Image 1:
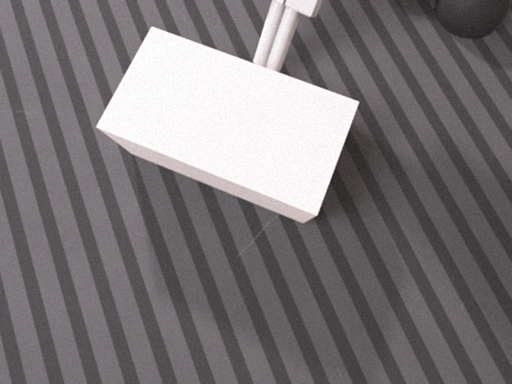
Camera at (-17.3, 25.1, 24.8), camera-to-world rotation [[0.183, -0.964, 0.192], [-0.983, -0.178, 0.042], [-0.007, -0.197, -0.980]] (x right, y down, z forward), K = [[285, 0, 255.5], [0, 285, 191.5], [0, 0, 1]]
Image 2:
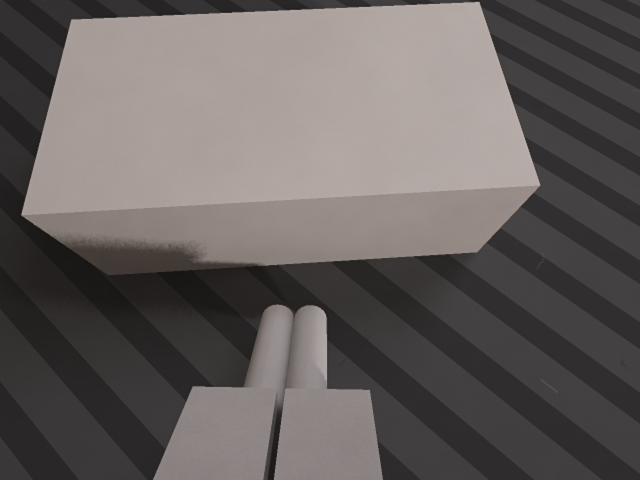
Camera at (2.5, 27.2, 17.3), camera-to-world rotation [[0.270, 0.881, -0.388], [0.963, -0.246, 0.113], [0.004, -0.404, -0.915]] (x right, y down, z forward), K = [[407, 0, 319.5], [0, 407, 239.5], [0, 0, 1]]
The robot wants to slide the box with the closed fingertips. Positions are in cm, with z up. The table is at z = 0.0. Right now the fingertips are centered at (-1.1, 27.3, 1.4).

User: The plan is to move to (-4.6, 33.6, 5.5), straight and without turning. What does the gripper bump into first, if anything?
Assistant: The box
